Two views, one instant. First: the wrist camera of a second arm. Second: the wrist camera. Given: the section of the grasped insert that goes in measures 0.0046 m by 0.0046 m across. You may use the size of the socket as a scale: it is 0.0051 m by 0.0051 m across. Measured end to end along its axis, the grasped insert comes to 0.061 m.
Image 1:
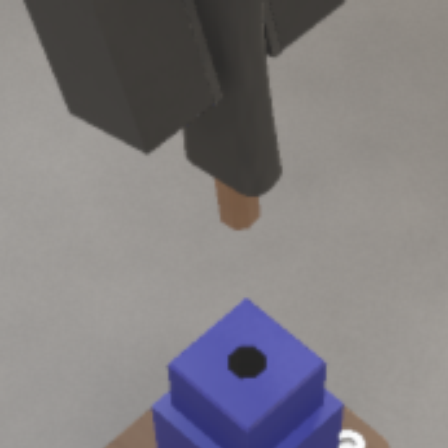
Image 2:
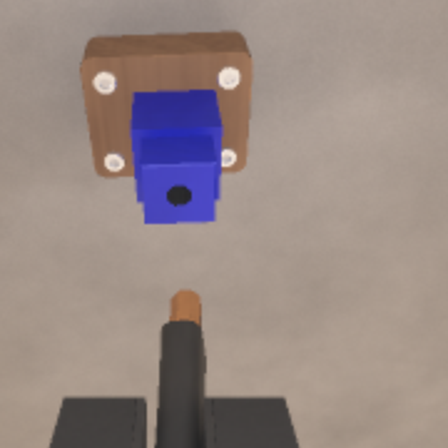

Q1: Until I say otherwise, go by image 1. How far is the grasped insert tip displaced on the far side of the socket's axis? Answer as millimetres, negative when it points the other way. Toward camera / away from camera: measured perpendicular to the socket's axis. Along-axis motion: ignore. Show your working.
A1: Image 1: tip at [240, 216], socket at [247, 362]
Image 2: tip at [186, 297], socket at [179, 195]
Let g be the gap along the axis, d the offset away from image 1's camera, and s the offset to the right in image 1
s ≈ -0.5 mm
In image 1 it looks 16.4 mm out along the axis: 0.55 g + 0.84 d = 16.4
In image 2 it looks 16.3 mm out along the axis: 0.6 g - 0.56 d + 0.58 s = 16.3
Solving: g = 28.5 mm, d = 0.9 mm
Answer: 0.9

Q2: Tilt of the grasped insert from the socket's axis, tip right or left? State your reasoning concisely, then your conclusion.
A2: Tip at [240, 216]
30 mm back along its center line: [214, 18]
If it were straight, that would be at [236, 8]
The difference has a component of 21.4 px left
At about 10.6 px/mm, that's 21.4 / 10.6 = 2.0 mm
Its rear end leans asin(2.0 / 30) = 4° that way, so its tip points right
Answer: right
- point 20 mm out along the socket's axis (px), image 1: [245, 268]
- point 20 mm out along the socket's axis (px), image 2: [183, 264]
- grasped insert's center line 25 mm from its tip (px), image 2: [180, 445]
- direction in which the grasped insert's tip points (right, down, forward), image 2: [0.05, -0.62, 0.78]
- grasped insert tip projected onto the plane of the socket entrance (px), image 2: [180, 192]
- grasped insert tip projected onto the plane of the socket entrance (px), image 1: [243, 357]
